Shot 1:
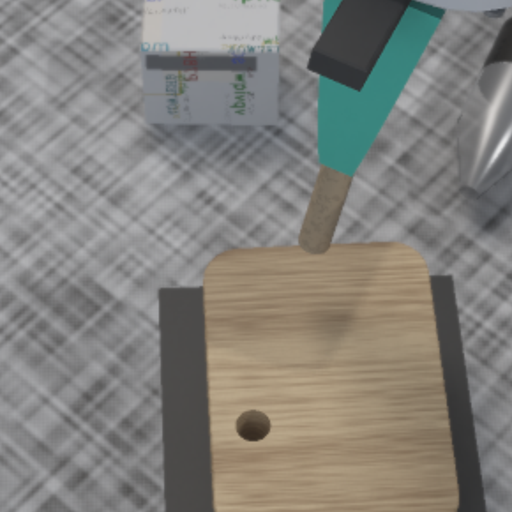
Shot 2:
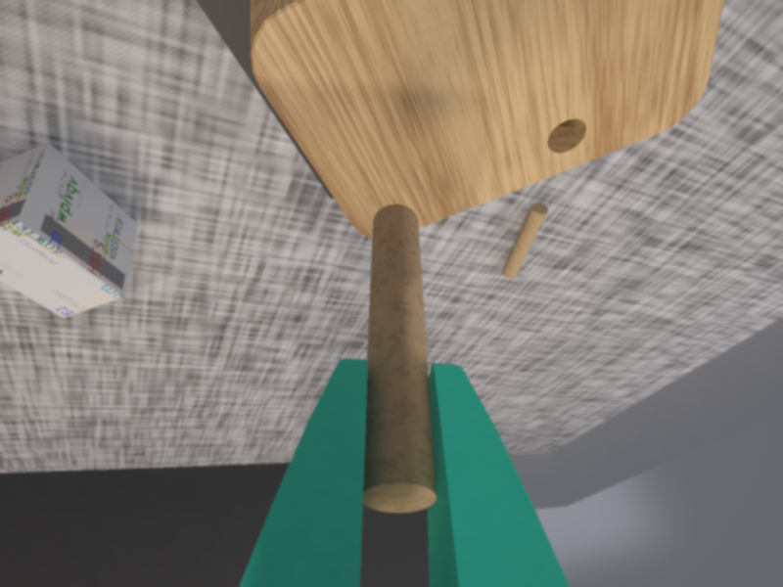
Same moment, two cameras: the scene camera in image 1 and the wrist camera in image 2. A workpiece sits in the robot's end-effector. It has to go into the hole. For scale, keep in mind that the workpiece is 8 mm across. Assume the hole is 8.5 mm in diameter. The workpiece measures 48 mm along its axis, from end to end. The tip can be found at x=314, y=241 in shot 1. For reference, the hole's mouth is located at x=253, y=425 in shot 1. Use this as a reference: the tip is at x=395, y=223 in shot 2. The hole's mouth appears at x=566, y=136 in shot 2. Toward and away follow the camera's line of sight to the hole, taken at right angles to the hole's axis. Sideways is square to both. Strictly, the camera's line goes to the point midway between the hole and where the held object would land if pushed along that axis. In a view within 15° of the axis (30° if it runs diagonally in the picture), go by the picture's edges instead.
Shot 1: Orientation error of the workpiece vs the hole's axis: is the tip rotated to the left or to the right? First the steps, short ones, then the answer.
Tip at x=314, y=241
20 mm back along its center line: x=331, y=187
If it were straight, that would be at x=316, y=195
The difference has a component of 15.0 px to the right
At about 4.26 px/mm, that's 15.0 / 4.26 = 3.5 mm
Its rear end leans asin(3.5 / 20) = 10° that way, so its tip points to the left
Final answer: Left

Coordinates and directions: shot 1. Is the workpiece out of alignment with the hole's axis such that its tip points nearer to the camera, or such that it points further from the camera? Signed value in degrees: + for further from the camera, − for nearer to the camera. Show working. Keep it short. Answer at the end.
If it were straight, the workpiece would be seen about 33° from end-on
It's seen about 42° from end-on
Its rear end leans 42 - 33 = 9° further from the camera, so its tip points nearer to the camera
Final answer: -9

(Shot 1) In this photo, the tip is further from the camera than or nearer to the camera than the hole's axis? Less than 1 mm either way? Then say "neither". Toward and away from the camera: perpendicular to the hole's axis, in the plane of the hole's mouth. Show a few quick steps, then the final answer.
Shot 1: tip at x=314, y=241, hole at x=253, y=425
Shot 2: tip at x=395, y=223, hole at x=566, y=136
Let g be the gap along the axis, d the offset away from shot 1's camera, and s the offset to the right in shot 1
s ≈ 13.2 mm
In shot 1 it looks 44.4 mm out along the axis: 0.46 g + 0.89 d - 0.03 s = 44.4
In shot 2 it looks -4.7 mm out along the axis: 0.71 g - 0.3 d - 0.63 s = -4.7
Solving: g = 21.6 mm, d = 39.2 mm
Final answer: Further
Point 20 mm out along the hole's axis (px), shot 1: x=253, y=385
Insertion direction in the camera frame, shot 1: [0.01, 0.58, 0.81]
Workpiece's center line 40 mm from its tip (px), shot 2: x=397, y=432
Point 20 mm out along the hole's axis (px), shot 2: x=608, y=199
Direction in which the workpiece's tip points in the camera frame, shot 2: [0.00, -0.72, 0.70]
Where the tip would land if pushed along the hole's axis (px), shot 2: x=376, y=148
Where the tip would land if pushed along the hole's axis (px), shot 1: x=311, y=288

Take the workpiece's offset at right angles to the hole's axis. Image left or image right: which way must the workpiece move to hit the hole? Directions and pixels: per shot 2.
Image right

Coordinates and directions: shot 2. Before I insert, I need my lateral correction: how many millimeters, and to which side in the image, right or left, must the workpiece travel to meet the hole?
35.6 mm, right

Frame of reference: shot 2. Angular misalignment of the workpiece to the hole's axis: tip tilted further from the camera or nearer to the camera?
Further

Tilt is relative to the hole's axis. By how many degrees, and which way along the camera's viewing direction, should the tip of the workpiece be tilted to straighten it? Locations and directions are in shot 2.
12° toward the camera
